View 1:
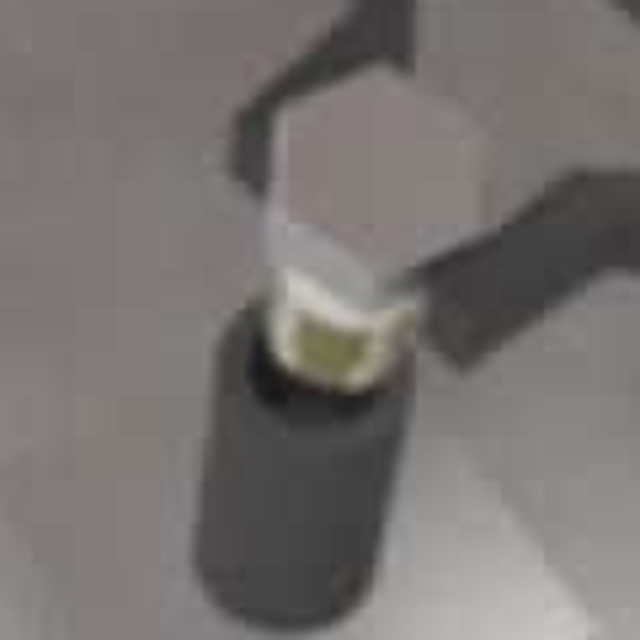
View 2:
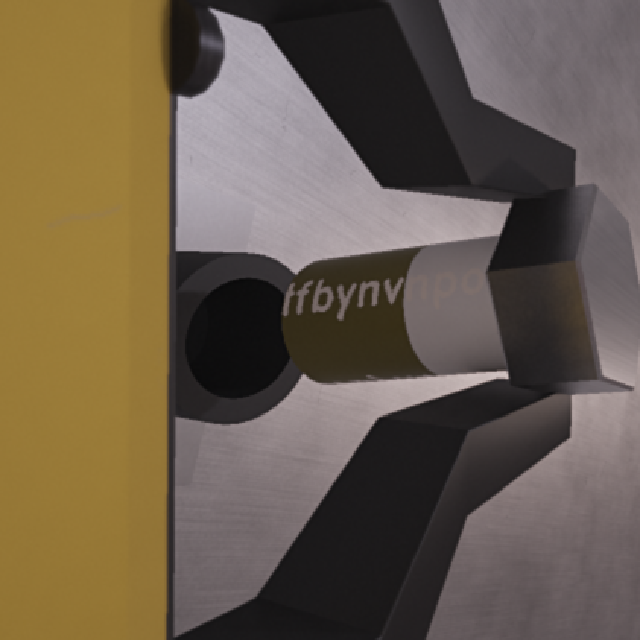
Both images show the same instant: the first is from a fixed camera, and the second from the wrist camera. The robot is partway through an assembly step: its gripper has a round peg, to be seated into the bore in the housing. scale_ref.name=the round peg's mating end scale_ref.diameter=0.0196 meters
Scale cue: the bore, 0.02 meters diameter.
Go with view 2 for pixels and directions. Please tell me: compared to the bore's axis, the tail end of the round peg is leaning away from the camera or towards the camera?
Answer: Away

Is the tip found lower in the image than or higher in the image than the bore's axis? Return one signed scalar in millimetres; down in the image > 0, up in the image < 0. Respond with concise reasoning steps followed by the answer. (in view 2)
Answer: Tip at (319, 322), bore at (245, 337)
Gap along the axis ≈ 15.4 mm
Pushed straight in, it lands at (252, 316)
Its miss has a component of 21.7 px up in the image
Scale that way ≈ 6.09 px/mm
Offset = 21.7 / 6.09 = 3.6 mm
So: -3.6

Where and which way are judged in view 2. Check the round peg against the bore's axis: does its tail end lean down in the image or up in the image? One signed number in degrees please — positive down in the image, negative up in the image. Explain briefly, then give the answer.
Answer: Tip at (319, 322)
30 mm back along its center line: (490, 304)
If it were straight, that would be at (478, 336)
The difference has a component of 34.3 px up in the image
At about 7.05 px/mm, that's 34.3 / 7.05 = 4.9 mm
Its tail end leans asin(4.9 / 30) = 9° that way, so its tip points down in the image
So: -9

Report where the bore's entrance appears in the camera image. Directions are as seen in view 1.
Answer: (316, 368)

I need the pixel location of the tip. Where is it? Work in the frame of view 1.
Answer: (338, 326)

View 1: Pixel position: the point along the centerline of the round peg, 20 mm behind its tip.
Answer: (354, 265)

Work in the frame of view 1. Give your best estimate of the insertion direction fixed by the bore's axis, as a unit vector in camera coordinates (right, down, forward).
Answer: [-0.06, 0.54, 0.84]

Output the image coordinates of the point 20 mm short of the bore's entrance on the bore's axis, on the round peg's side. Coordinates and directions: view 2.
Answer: (335, 347)

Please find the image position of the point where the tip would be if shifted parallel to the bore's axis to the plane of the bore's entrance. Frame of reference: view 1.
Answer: (327, 388)

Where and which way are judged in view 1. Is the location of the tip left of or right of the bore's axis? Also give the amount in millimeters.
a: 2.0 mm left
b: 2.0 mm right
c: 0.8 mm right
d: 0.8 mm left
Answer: b

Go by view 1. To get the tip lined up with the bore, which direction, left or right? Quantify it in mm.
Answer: 2.0 mm left

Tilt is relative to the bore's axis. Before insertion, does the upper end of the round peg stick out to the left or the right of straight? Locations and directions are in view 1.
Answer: right

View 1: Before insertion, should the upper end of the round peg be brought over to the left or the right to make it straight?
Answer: left
